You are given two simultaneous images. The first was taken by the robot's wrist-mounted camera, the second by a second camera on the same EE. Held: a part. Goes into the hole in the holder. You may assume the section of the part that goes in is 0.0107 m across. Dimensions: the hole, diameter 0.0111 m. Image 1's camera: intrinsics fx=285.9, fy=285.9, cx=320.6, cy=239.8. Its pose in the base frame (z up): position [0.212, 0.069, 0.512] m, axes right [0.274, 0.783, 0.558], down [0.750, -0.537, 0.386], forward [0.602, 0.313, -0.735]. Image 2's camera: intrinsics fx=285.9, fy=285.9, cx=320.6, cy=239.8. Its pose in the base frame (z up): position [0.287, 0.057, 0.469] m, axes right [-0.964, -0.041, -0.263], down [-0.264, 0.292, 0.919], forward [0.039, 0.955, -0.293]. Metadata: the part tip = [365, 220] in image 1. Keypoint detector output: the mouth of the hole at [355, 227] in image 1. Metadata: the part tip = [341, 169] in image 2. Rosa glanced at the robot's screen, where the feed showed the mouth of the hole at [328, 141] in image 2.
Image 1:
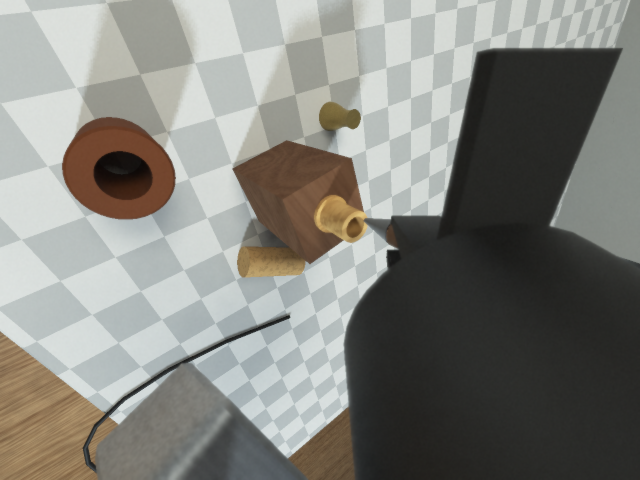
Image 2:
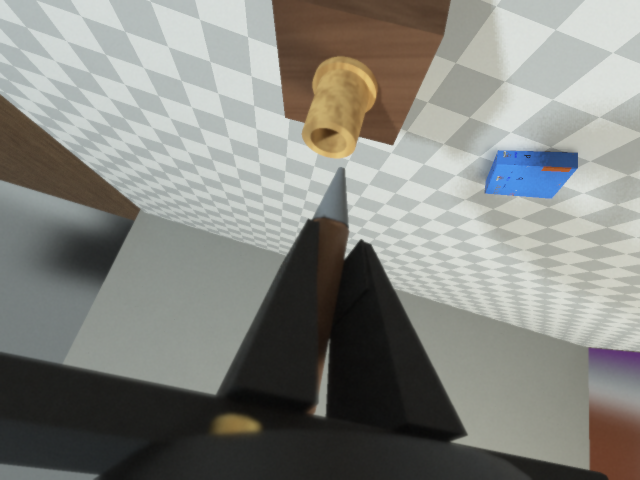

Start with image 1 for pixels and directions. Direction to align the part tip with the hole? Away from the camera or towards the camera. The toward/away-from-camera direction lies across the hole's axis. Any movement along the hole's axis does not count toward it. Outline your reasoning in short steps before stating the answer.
Image 1: tip at [365, 220], hole at [355, 227]
Image 2: tip at [341, 169], hole at [328, 141]
Let g be the gap along the axis, d the offset away from image 1's camera, and s the offset downward in image 1
s ≈ -5.2 mm
In image 1 it looks 2.4 mm out along the axis: 0.73 g + 0.68 d + 0.02 s = 2.4
In image 2 it looks 6.2 mm across the axis (right is positive): -0.72 d - 0.7 s = 6.2
Solving: g = 6.7 mm, d = -3.6 mm
Final answer: Away
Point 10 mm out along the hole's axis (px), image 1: [369, 234]
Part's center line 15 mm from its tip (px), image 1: [389, 230]
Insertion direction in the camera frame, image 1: [-0.56, -0.39, 0.73]
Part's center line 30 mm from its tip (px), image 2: [321, 267]
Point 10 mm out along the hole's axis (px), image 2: [319, 169]
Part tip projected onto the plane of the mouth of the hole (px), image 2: [347, 150]
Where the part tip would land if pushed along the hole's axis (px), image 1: [355, 215]

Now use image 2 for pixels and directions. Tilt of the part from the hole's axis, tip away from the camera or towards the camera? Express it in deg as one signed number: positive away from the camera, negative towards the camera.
0

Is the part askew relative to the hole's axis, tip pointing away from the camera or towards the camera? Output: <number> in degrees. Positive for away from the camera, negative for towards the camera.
0
